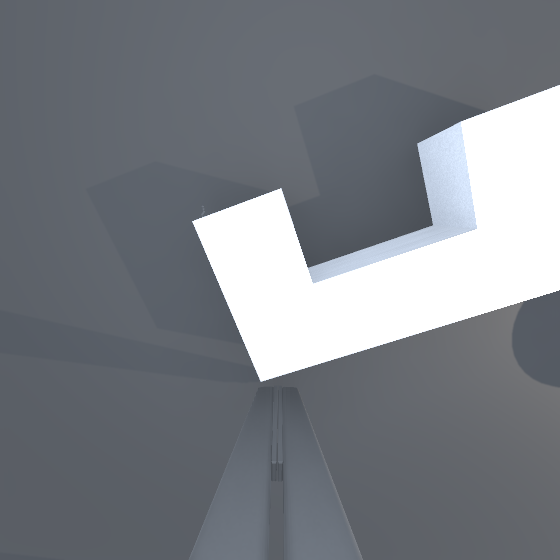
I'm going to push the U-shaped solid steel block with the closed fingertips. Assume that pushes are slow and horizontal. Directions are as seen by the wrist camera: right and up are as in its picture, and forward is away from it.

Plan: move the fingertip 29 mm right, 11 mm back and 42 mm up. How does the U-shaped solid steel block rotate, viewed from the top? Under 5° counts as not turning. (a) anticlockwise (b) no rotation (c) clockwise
c

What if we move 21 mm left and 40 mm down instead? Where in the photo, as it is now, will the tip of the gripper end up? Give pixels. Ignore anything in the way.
[220, 501]

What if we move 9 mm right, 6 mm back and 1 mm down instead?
[305, 403]
